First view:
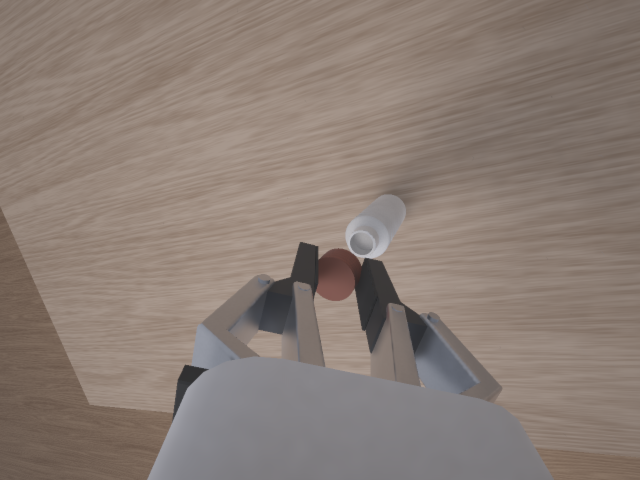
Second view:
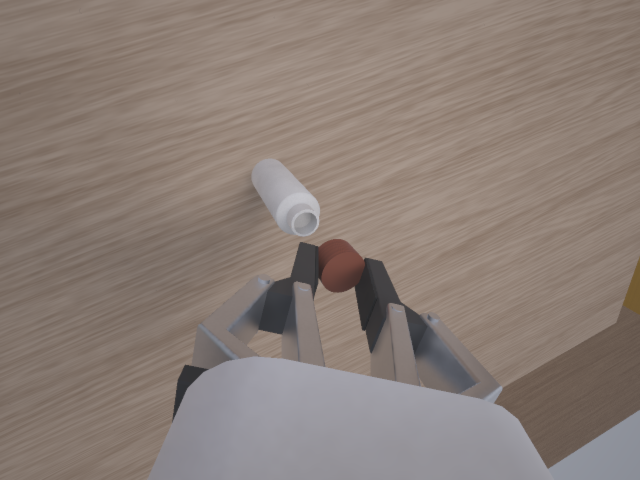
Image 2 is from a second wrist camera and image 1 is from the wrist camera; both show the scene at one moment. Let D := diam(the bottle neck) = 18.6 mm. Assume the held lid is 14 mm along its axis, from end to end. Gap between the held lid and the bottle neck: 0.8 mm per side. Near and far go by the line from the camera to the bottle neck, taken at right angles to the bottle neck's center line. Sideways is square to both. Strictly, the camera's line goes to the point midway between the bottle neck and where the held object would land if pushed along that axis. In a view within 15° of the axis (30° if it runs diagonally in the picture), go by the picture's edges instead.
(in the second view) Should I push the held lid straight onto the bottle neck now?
Yes. It's lined up and straight, so guide it straight on.

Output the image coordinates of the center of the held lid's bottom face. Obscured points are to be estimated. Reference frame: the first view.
(340, 269)

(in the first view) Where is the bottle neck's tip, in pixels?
(361, 243)

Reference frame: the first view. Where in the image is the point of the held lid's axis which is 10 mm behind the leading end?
(334, 276)

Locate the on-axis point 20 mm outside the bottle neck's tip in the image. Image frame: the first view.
(352, 254)

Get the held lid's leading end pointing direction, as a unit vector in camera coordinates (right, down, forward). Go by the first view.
[0.36, -0.29, 0.89]

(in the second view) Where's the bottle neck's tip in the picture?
(305, 223)

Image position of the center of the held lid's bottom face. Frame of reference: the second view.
(332, 258)

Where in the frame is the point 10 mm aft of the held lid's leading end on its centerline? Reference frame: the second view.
(340, 268)

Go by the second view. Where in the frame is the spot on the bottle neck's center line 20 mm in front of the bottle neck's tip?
(316, 238)

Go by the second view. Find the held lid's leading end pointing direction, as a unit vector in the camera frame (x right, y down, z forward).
[-0.36, -0.46, 0.81]

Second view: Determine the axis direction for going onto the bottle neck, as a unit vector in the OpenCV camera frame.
[-0.36, -0.46, 0.81]

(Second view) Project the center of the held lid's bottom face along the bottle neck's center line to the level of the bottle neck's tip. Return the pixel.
(305, 223)

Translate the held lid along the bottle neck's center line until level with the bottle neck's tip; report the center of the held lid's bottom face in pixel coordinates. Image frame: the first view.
(361, 244)
